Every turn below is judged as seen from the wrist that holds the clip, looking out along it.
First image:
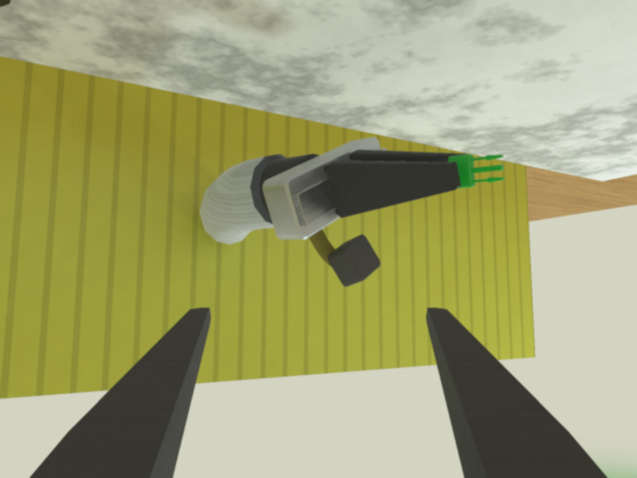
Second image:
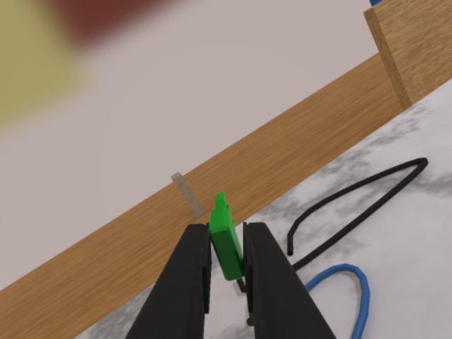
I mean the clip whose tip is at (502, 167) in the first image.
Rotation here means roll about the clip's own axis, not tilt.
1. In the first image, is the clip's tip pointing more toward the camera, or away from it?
toward

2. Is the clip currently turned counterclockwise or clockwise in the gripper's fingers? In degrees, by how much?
16 degrees counterclockwise

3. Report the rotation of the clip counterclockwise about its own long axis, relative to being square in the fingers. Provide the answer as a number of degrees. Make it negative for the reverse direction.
16
